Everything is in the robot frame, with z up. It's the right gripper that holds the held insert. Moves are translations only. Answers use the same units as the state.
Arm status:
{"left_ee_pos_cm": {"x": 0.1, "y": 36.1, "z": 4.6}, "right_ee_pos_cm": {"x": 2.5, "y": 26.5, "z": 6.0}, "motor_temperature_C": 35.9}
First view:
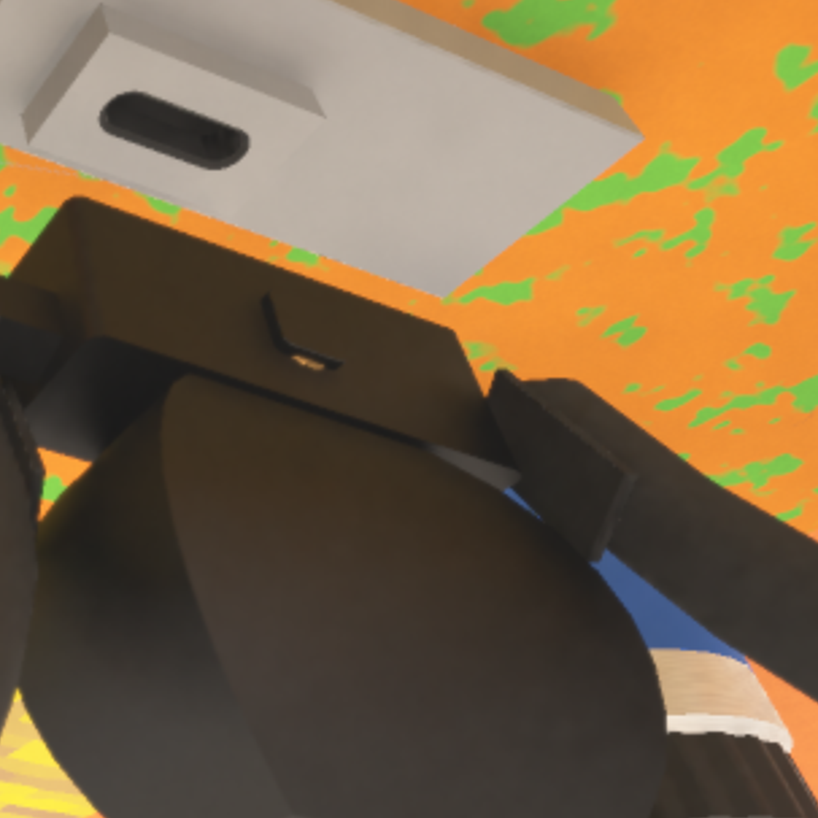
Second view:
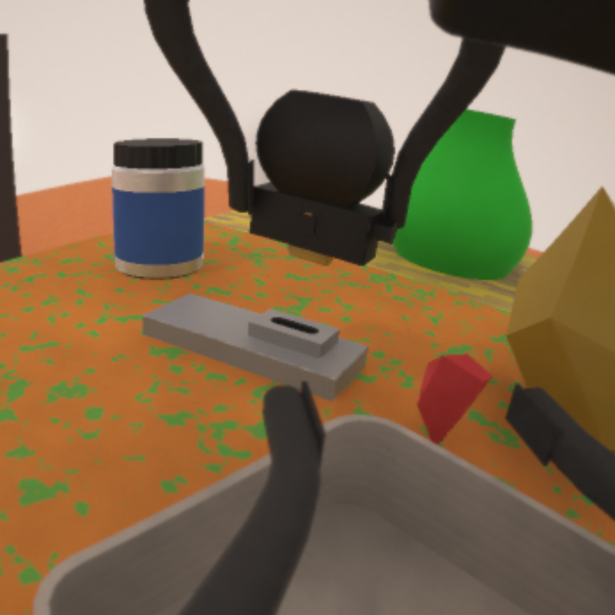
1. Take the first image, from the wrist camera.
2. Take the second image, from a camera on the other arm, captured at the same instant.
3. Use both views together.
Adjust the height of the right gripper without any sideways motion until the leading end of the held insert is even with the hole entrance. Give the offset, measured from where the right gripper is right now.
{"x": 0.0, "y": 0.0, "z": -2.8}
